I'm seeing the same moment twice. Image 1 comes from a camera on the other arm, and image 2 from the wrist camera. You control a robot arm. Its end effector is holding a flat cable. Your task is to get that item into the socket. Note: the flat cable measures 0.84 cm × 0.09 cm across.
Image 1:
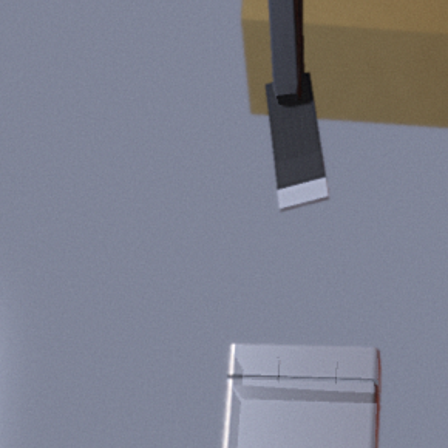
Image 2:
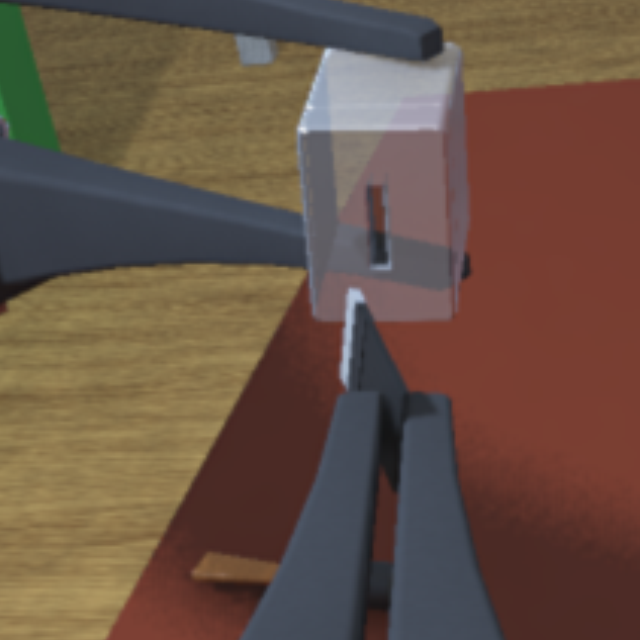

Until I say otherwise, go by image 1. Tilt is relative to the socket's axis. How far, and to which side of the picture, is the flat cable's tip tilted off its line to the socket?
8.8° to the right
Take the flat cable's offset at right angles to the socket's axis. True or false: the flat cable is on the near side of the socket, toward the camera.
False
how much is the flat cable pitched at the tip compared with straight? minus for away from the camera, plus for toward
+16.8°
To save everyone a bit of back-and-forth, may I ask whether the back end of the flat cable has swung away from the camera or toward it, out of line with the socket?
Away
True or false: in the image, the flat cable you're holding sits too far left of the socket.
True
